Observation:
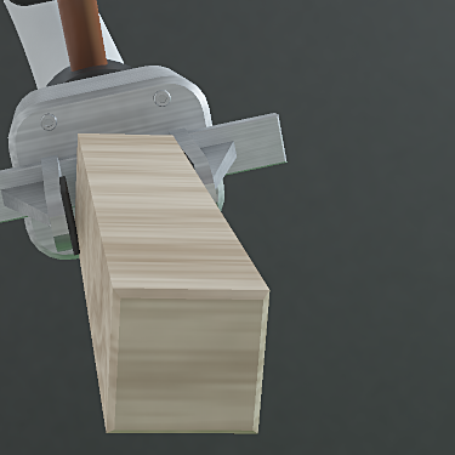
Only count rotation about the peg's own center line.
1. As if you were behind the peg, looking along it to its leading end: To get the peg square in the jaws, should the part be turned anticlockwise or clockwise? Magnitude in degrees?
clockwise, 14°

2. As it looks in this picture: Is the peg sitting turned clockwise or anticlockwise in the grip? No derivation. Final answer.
clockwise

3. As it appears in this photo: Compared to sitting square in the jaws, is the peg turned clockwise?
yes
